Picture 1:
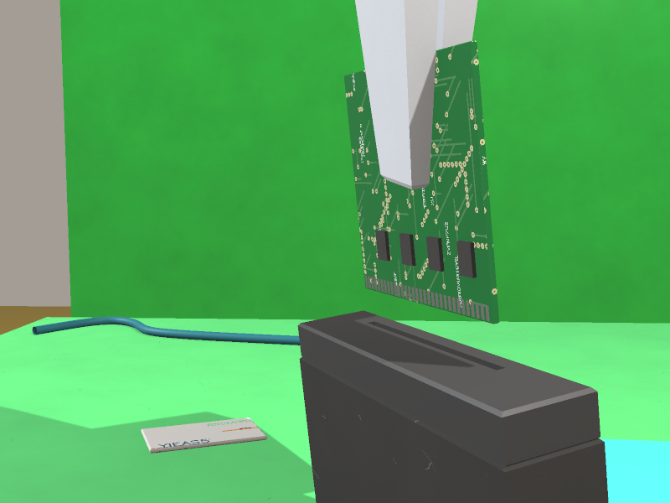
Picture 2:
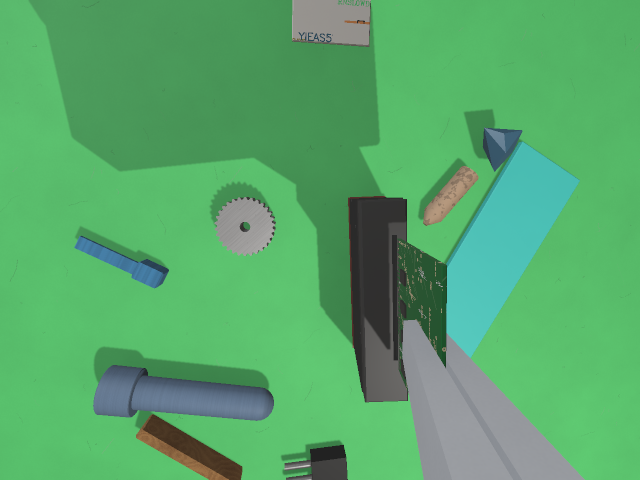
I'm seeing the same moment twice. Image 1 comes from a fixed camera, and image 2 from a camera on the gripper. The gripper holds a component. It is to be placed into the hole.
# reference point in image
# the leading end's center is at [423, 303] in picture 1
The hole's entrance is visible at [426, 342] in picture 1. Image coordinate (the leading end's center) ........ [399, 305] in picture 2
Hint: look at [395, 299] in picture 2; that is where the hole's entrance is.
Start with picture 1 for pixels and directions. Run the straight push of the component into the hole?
Yes. It's lined up and straight, so slide it straight in.
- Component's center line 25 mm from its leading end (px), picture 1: [414, 207]
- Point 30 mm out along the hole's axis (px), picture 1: [416, 227]
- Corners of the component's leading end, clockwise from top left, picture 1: [367, 288], [372, 288], [496, 322], [490, 323]
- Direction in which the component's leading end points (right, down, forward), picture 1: [0.10, 0.99, 0.13]
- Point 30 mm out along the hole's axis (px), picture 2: [409, 320]
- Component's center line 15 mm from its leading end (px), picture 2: [406, 317]
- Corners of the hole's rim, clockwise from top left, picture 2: [391, 235], [396, 235], [398, 359], [393, 359]
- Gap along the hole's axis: 10.3 mm
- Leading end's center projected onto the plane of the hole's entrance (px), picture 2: [395, 299]
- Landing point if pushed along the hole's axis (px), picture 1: [426, 342]
